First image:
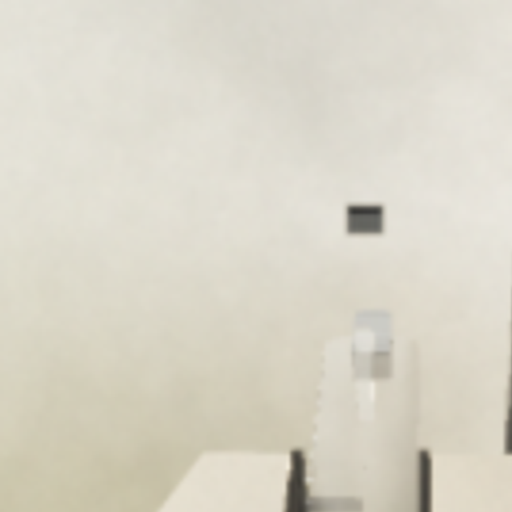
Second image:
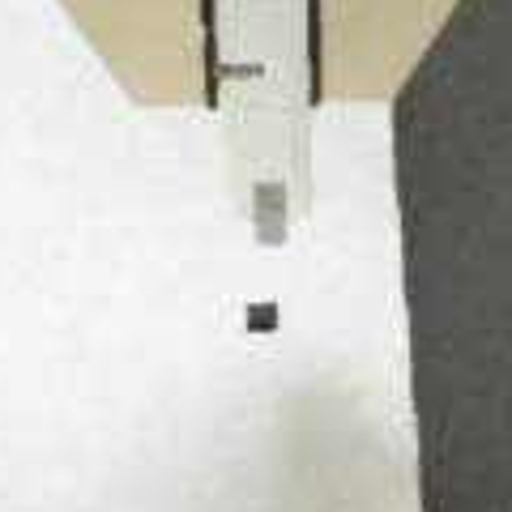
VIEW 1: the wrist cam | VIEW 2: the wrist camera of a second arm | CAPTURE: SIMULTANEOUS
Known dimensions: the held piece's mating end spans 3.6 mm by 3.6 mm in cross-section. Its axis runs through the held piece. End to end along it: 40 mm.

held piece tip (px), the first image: (374, 315)
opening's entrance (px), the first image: (365, 220)
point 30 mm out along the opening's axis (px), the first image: (357, 400)
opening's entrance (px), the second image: (262, 316)
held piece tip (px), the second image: (272, 242)
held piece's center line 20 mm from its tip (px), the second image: (266, 123)
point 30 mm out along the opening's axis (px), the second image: (258, 162)
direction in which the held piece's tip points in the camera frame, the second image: [0.01, 0.71, 0.70]
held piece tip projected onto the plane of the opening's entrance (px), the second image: (274, 321)
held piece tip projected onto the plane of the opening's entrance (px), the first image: (377, 225)
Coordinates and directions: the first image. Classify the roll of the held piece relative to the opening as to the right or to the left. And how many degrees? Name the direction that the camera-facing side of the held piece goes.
Unclear from this view: probably between 14° left and 19° right. I'd look again from closer, or from another side.
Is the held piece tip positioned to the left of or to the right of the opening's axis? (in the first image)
right
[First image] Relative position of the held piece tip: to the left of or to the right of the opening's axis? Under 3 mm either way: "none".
none
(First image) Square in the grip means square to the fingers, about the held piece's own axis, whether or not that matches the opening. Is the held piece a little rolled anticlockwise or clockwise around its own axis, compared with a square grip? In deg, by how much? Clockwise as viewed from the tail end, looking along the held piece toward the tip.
Hard to tell from this view: somewhere between 18° clockwise and 15° anticlockwise. I'd look again from closer, or from another side.
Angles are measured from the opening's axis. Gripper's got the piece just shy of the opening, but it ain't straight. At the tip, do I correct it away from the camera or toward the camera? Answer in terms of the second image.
Away
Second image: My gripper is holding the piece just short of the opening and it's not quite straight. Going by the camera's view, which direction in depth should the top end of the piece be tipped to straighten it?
Toward the camera
